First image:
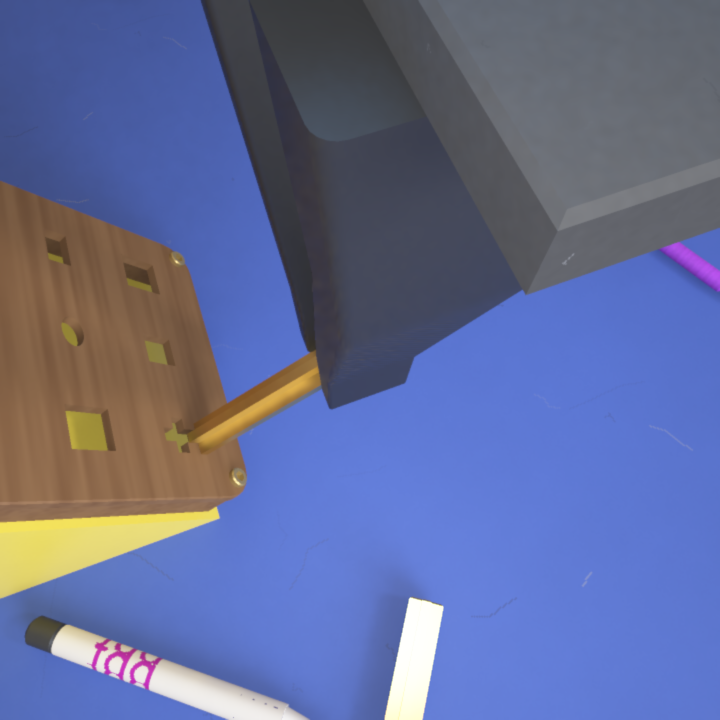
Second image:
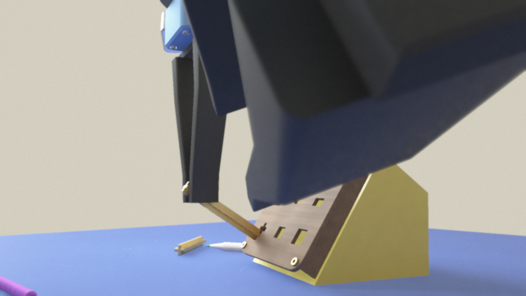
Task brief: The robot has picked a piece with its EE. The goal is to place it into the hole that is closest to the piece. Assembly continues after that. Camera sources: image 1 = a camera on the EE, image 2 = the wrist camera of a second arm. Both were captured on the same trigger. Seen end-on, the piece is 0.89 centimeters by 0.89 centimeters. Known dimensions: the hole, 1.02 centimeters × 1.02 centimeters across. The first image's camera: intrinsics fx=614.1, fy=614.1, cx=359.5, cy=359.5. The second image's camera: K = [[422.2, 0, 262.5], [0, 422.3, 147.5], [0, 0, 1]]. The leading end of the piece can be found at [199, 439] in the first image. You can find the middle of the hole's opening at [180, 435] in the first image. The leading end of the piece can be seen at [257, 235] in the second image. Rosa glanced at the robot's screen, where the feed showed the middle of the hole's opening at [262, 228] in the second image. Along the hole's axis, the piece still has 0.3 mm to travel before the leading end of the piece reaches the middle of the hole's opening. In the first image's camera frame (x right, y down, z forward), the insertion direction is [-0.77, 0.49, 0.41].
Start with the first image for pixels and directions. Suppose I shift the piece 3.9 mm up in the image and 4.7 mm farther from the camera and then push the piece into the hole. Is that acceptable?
Not yet. That move goes the wrong way. Swing the piece's tail end 2 degrees up in the image, pivoting on its tip. Move the piece 3.9 mm up in the image and 4.7 mm closer to the camera. Then guide it straight in.
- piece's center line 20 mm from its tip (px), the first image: [251, 408]
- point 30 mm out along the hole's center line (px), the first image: [259, 380]
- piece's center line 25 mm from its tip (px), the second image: [231, 217]
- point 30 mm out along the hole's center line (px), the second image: [232, 206]
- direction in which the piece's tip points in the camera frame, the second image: [0.77, 0.58, 0.28]
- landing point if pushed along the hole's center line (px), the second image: [258, 235]
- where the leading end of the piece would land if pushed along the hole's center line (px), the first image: [198, 440]
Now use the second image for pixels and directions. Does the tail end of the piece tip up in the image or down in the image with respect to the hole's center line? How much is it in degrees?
1 degree down
